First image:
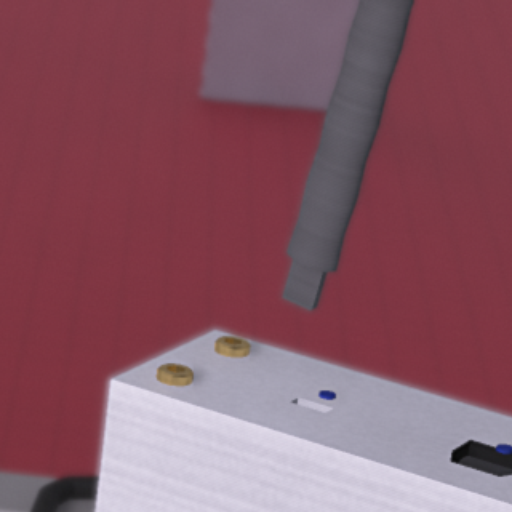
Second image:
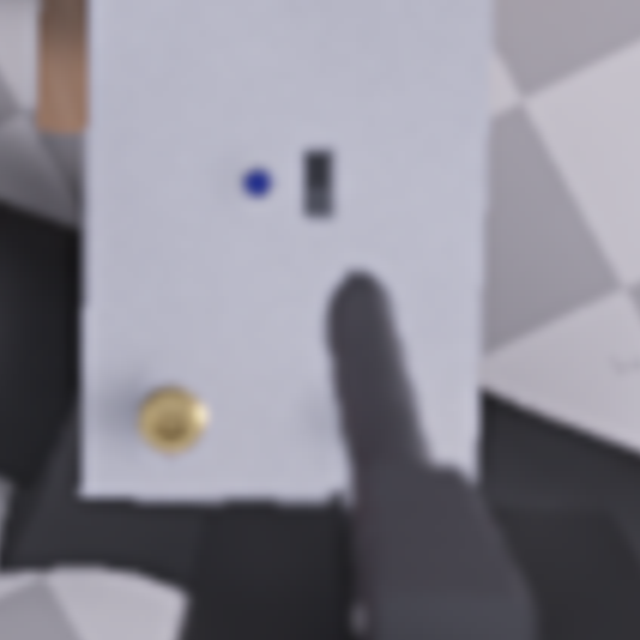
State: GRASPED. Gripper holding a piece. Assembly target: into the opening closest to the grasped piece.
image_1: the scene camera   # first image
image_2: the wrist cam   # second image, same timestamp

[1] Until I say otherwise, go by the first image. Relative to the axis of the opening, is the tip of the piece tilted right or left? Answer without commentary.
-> Left
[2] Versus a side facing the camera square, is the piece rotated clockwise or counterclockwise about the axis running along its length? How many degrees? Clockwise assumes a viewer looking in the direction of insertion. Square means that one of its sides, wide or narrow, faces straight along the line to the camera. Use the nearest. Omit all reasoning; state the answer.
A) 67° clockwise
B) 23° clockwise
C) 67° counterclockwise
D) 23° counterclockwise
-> B
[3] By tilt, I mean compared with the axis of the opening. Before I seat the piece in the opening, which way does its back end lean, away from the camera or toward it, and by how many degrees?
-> Toward the camera, by 4 degrees.
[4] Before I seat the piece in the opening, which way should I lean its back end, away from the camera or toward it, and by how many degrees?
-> Away from the camera, by 4 degrees.
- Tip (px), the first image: [299, 303]
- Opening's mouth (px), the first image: [311, 405]
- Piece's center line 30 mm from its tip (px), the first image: [370, 59]
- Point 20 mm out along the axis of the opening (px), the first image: [334, 241]
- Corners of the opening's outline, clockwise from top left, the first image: [290, 401], [298, 397], [333, 408], [325, 412]
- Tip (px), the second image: [354, 302]
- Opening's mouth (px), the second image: [318, 183]
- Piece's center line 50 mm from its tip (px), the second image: [420, 611]
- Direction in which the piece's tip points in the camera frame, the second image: [0.03, -0.02, 1.00]
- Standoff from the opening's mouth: 12.3 mm
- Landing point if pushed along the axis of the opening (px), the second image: [345, 222]
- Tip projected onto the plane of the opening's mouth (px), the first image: [285, 403]
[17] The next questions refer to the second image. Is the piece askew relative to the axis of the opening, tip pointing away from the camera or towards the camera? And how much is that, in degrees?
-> Away, 9°
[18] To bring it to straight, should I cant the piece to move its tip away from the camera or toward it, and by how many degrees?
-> Tip toward the camera, 9°
